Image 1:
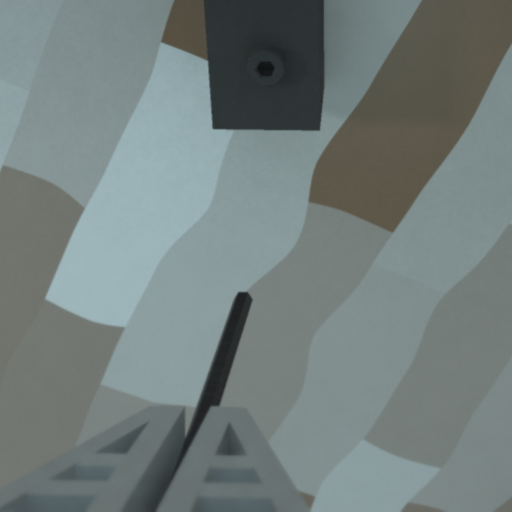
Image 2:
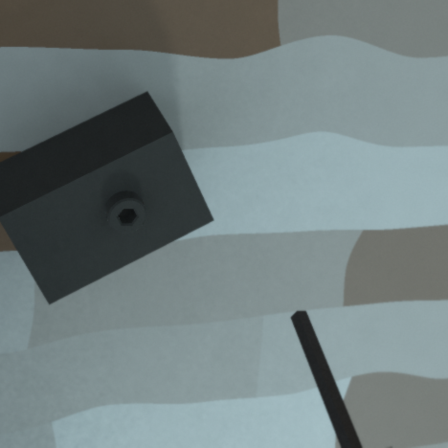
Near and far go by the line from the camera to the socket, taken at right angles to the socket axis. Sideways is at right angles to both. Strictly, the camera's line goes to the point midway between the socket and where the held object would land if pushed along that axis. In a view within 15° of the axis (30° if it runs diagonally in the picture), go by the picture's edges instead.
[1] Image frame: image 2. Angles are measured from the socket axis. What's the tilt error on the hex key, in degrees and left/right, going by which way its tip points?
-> 7° right
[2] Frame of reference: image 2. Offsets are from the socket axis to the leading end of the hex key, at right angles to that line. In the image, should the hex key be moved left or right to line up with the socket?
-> Left
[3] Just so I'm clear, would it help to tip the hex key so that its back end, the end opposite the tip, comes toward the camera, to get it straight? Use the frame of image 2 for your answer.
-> Yes
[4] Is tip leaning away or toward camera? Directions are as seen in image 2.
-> toward
